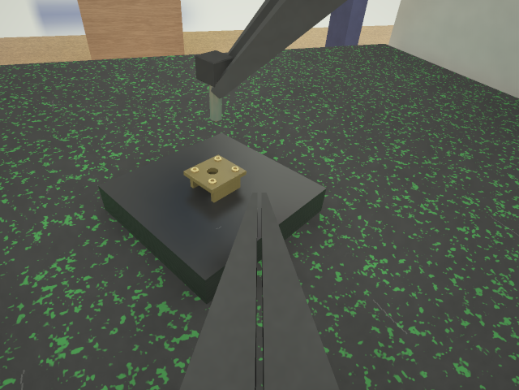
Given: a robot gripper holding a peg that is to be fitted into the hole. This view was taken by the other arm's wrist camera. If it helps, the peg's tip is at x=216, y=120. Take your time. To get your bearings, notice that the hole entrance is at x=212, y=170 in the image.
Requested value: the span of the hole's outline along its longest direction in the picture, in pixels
11
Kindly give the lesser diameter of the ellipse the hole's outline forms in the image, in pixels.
6
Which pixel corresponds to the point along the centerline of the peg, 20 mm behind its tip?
x=215, y=88
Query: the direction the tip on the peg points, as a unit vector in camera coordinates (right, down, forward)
[-0.07, 0.76, 0.65]
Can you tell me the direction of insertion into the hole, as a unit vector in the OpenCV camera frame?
[-0.06, 0.78, 0.62]
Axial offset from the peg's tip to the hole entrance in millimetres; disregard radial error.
39 mm
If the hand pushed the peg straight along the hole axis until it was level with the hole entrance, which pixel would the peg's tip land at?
x=217, y=173
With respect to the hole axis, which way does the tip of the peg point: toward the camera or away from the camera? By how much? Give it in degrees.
2 degrees away
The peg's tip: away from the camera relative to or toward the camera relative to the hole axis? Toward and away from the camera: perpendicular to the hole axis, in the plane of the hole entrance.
Toward
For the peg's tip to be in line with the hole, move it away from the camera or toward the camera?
Away
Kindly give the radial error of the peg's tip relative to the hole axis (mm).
4
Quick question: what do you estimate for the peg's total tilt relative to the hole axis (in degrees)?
2
